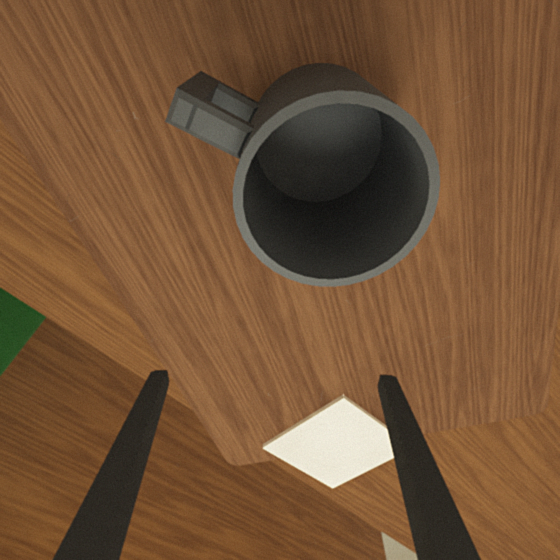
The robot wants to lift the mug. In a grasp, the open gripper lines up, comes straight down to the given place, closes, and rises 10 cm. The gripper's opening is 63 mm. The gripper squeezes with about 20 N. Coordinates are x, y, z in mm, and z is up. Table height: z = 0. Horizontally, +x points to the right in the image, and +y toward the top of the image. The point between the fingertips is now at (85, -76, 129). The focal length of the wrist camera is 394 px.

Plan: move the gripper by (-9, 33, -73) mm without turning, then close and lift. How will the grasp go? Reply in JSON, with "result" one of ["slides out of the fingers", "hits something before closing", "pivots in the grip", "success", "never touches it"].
{"result": "success"}
